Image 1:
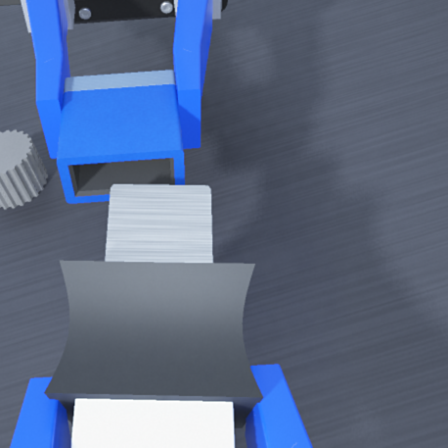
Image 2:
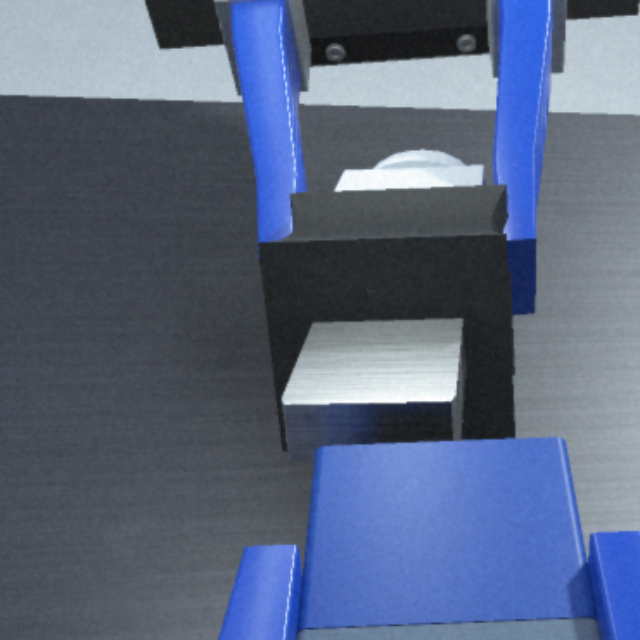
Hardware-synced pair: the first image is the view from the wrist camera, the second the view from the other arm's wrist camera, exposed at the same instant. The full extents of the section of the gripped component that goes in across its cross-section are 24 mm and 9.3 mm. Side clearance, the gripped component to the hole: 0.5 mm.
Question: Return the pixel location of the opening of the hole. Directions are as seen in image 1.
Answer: (122, 177)
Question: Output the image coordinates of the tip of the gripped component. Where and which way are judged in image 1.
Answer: (161, 193)
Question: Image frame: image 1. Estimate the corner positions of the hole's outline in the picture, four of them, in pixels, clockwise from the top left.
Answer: (72, 167), (169, 160), (171, 187), (78, 194)
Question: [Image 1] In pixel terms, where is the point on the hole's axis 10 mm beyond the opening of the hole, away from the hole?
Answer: (123, 207)
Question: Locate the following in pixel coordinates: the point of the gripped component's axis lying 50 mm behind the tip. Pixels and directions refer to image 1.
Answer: (155, 410)
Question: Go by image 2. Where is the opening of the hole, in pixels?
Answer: (442, 490)
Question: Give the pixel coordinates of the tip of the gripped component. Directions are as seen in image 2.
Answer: (369, 431)
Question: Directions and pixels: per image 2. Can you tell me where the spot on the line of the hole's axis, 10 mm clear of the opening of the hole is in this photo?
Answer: (440, 436)
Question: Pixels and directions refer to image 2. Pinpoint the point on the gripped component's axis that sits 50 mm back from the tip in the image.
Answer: (404, 286)
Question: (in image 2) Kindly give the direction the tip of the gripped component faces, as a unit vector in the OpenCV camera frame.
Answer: [-0.07, 0.29, -0.95]
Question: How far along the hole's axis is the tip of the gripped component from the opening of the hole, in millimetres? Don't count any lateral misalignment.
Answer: 8.7 mm
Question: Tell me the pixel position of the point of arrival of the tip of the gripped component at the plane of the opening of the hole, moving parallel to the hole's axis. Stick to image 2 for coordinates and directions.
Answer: (367, 479)
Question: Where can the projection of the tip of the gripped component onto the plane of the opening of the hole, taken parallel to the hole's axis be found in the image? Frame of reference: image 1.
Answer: (159, 168)
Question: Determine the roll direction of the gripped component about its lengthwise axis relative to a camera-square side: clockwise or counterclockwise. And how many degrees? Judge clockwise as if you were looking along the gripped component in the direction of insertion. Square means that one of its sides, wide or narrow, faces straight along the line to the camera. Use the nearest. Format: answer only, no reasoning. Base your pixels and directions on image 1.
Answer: Counterclockwise, 1°
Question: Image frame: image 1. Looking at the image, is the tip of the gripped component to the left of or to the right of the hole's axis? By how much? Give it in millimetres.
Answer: Right, 9.5 mm
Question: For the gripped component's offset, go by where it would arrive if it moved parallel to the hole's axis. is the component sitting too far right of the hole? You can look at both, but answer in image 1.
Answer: yes
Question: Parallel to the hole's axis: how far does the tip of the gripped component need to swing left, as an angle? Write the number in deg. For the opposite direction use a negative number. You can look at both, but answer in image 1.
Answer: 4
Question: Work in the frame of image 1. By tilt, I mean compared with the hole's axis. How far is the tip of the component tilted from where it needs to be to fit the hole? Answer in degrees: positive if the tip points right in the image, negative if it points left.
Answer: +4°
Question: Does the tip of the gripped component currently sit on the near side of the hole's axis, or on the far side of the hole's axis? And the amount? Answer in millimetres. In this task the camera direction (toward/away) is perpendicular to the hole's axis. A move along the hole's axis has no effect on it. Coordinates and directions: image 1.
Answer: Near side, 3.1 mm
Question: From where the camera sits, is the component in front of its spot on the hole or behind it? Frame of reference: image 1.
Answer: in front
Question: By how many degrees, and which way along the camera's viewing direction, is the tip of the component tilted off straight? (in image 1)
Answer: 13° toward the camera
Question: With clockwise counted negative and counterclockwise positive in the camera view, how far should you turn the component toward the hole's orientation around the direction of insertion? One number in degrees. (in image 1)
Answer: +2°
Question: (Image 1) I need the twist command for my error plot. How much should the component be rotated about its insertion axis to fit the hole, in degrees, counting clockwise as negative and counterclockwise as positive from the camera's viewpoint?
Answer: 2°
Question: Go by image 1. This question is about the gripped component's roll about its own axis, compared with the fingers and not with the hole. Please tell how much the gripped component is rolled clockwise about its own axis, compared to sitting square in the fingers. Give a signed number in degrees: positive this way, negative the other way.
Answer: -1
